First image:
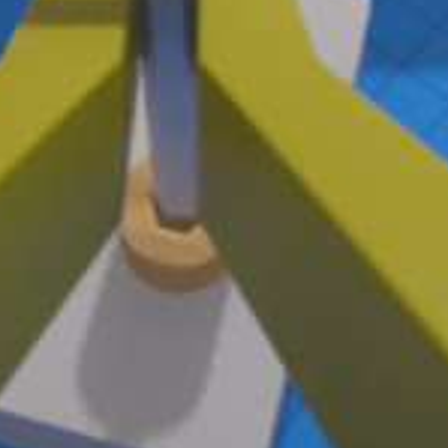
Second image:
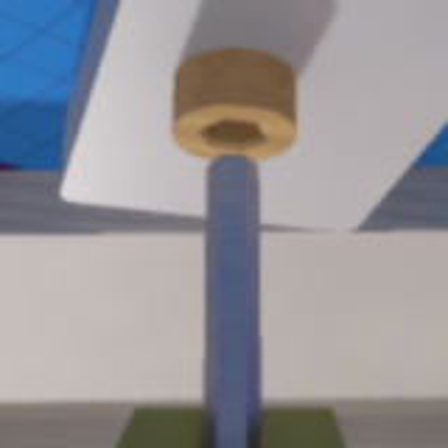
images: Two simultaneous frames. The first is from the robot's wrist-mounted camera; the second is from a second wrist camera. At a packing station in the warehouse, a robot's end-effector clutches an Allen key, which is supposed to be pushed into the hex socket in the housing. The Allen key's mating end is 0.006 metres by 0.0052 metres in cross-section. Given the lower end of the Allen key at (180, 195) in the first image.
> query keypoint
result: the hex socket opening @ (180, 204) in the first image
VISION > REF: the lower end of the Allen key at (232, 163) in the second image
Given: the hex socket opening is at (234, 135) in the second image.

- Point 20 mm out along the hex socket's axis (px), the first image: (177, 120)
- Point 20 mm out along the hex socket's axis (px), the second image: (231, 299)
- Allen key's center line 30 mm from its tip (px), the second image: (232, 425)
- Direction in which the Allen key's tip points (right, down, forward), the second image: [-0.02, -0.90, 0.43]
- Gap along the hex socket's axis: 3.9 mm
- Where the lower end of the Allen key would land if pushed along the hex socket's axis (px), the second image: (233, 132)
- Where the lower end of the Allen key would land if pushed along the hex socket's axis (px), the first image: (181, 210)

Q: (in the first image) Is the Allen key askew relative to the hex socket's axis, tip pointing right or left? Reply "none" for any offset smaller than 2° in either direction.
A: none

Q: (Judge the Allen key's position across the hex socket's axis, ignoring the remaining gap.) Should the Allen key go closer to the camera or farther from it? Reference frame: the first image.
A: Farther

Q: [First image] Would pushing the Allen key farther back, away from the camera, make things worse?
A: No

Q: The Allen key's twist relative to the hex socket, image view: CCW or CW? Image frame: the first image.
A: CCW

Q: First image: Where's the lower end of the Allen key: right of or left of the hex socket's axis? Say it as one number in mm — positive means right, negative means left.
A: 0.1

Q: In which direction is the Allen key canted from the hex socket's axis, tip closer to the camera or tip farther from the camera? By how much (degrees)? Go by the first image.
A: 0°

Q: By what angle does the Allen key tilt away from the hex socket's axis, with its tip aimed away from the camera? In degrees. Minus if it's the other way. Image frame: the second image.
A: 0
